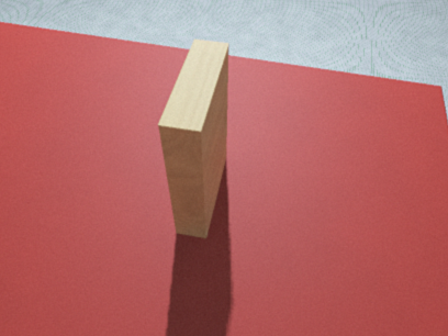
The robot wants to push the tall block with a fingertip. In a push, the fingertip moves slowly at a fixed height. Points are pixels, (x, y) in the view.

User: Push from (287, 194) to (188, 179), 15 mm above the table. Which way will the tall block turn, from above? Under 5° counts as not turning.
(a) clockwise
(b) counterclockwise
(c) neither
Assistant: a
